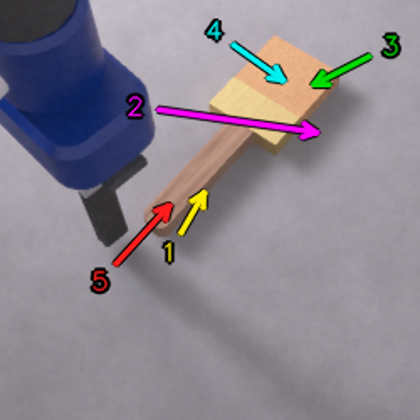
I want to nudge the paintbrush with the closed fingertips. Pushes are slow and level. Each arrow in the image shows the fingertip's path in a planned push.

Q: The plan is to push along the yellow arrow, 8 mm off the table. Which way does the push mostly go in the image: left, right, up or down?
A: up

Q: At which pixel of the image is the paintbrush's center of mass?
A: (248, 121)

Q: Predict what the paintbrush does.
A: It slides along with almost no turn.
